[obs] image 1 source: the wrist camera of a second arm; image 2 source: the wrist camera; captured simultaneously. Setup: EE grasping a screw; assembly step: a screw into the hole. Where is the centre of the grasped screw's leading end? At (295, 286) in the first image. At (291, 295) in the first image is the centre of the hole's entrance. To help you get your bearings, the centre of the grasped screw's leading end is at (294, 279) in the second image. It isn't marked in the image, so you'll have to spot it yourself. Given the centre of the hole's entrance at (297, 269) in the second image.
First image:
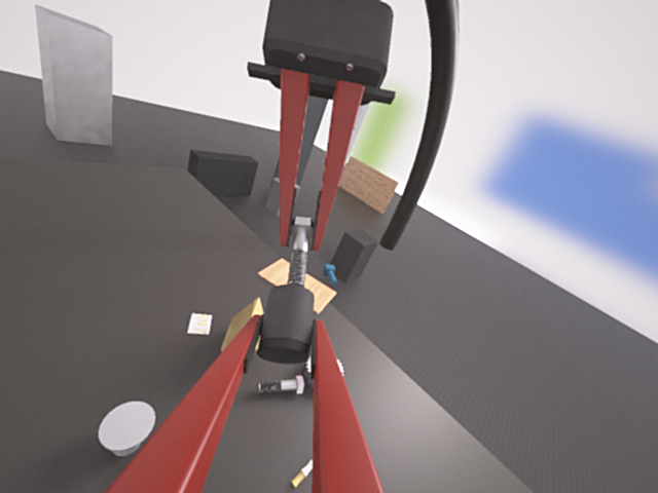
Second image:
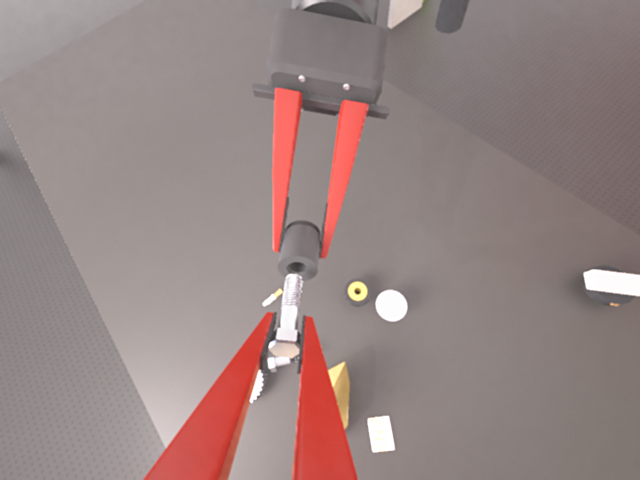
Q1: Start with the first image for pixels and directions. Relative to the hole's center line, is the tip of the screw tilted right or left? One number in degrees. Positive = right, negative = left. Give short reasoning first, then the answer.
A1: Tip at (295, 286)
50 mm back along its center line: (302, 226)
If it were straight, that would be at (303, 229)
The difference has a component of 1.1 px left
At about 1.32 px/mm, that's 1.1 / 1.32 = 0.8 mm
Its back end leans asin(0.8 / 50) = 1° that way, so its tip points right
Answer: 1
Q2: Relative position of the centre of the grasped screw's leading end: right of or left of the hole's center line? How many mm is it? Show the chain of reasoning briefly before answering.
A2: Tip at (295, 286), hole at (291, 295)
Gap along the axis ≈ 7.9 mm
Pushed straight in, it lands at (294, 297)
Its miss has a component of 2.4 px right
Scale that way ≈ 1.58 px/mm
Offset = 2.4 / 1.58 = 1.5 mm
Answer: right, 1.5 mm
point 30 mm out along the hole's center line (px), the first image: (297, 257)
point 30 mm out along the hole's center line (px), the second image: (292, 305)
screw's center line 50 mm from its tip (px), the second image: (285, 346)
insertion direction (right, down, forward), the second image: [0.05, -0.71, 0.70]
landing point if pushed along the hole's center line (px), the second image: (295, 270)
